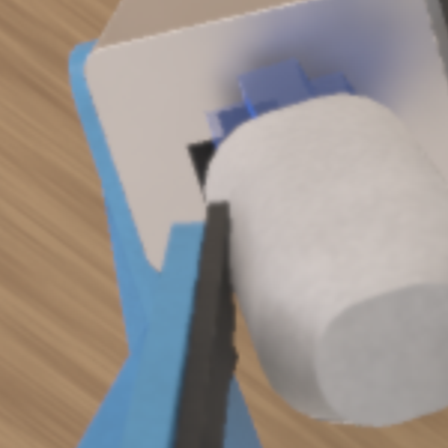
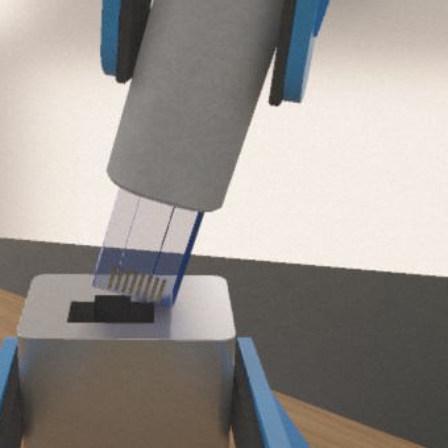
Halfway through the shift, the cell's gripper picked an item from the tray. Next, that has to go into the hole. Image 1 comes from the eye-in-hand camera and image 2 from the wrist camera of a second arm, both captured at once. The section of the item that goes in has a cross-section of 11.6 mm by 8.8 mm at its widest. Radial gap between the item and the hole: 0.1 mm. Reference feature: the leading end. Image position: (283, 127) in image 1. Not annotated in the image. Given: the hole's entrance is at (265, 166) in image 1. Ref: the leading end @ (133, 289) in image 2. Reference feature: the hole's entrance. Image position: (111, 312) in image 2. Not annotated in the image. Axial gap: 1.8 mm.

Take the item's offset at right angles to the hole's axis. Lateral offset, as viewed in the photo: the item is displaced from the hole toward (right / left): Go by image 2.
Right
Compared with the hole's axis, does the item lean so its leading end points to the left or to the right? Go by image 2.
left
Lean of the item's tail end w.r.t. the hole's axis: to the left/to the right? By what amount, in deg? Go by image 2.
right, 16°
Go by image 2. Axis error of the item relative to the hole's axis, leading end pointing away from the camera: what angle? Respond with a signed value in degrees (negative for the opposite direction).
-1
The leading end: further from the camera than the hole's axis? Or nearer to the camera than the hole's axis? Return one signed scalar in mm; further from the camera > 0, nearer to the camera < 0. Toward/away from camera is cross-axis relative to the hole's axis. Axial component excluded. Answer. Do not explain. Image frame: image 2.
+3.6
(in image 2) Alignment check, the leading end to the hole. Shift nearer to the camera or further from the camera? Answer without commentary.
nearer
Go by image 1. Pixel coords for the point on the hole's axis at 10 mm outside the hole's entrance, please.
(250, 215)
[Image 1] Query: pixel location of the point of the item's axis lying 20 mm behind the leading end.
(323, 203)
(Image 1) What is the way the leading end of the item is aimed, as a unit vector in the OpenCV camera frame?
[-0.19, -0.29, 0.94]
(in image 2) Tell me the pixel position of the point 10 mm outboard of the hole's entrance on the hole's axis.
(110, 244)
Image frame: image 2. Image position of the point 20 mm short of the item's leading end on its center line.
(174, 155)
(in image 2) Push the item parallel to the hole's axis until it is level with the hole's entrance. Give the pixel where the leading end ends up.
(133, 301)
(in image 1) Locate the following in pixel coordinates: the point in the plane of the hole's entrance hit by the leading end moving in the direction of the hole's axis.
(286, 119)
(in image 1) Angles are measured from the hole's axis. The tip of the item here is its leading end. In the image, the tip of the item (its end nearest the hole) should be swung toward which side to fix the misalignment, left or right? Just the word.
right
